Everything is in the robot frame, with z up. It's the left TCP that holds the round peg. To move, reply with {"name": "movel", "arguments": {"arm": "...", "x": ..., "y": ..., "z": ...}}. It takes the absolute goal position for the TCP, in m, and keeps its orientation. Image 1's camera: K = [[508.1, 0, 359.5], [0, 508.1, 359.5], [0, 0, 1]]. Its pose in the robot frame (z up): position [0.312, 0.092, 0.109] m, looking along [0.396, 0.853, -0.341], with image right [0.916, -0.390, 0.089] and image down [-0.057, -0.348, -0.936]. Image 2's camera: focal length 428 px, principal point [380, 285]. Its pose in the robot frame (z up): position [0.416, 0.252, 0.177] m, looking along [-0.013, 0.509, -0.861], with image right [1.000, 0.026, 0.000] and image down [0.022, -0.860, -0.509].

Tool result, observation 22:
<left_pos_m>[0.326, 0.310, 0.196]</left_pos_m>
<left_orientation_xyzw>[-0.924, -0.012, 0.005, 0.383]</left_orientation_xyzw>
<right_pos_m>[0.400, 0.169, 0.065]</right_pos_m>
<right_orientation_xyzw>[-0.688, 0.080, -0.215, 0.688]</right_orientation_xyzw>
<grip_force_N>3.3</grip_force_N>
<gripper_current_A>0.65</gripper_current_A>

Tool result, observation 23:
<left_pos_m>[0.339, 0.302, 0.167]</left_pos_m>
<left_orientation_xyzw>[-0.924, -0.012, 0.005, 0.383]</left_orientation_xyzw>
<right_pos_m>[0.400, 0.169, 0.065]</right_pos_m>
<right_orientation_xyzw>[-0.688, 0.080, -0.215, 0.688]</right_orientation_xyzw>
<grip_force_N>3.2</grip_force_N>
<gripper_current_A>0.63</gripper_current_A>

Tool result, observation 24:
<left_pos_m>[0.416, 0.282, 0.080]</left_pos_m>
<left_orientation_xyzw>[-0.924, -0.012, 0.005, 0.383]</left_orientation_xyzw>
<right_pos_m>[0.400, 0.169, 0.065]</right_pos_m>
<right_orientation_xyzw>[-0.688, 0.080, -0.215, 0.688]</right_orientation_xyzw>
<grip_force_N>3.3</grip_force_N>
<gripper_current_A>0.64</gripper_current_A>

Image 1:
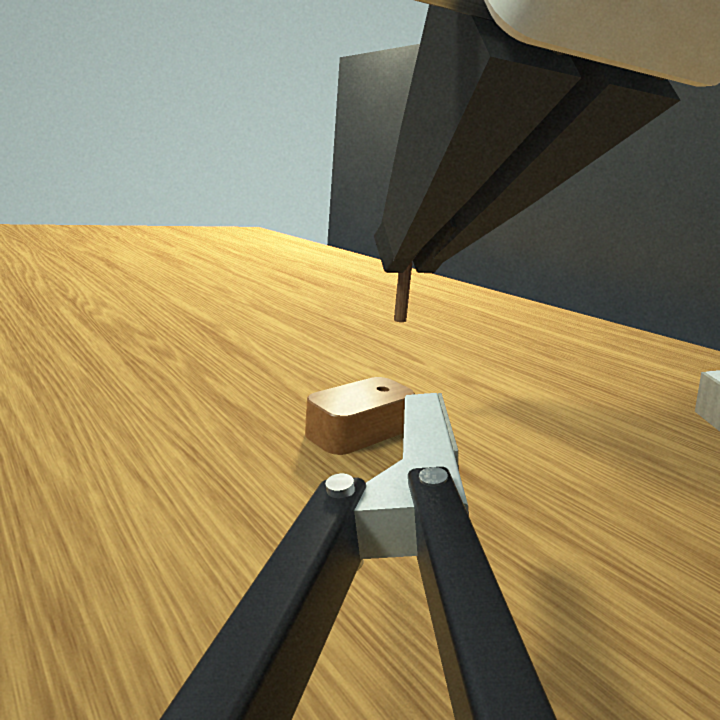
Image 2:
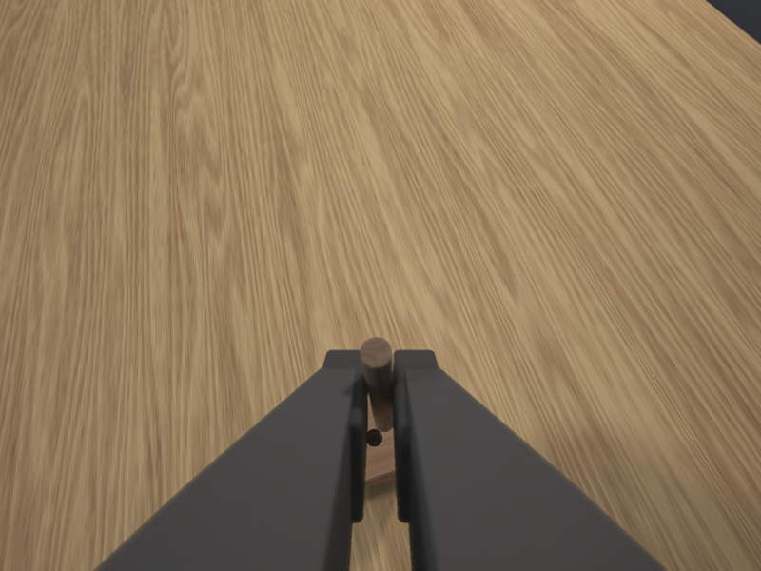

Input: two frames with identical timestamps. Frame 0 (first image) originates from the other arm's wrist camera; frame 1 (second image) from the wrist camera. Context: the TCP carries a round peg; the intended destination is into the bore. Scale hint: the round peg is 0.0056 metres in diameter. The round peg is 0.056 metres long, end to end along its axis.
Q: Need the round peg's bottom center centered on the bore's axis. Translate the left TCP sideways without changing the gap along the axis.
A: {"name": "movel", "arguments": {"arm": "left", "x": 0.413, "y": 0.284, "z": 0.080}}
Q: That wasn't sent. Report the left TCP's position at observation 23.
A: [0.339, 0.302, 0.167]
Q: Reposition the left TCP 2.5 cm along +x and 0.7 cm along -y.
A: {"name": "movel", "arguments": {"arm": "left", "x": 0.441, "y": 0.275, "z": 0.080}}
